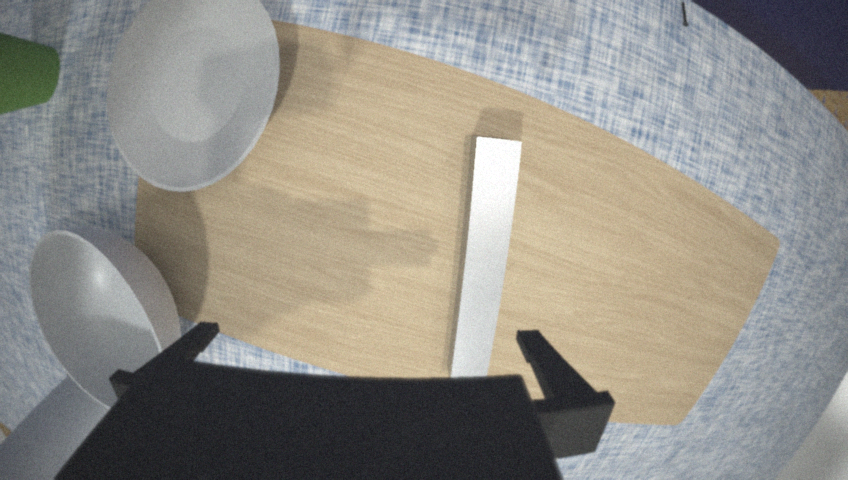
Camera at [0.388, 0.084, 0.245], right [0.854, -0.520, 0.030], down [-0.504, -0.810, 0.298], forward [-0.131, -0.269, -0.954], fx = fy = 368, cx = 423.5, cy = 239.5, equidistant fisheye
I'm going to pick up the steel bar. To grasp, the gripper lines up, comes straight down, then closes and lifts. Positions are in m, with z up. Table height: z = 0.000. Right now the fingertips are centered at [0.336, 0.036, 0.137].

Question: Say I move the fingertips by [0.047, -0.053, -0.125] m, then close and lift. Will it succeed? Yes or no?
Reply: Yes
